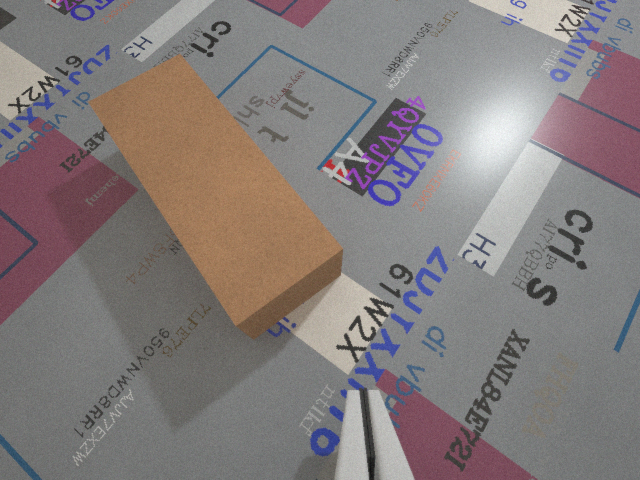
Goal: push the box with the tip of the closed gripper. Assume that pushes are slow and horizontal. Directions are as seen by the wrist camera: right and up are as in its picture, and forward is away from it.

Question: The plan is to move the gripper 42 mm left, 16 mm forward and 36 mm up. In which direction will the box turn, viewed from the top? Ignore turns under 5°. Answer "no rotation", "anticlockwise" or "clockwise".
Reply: clockwise

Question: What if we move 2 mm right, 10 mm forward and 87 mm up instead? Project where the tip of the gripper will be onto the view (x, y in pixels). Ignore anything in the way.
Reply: [364, 126]

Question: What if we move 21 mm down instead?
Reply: [362, 470]

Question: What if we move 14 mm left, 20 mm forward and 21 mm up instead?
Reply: [318, 320]

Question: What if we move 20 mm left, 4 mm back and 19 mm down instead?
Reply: [296, 470]

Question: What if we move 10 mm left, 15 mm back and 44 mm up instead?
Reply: [331, 259]
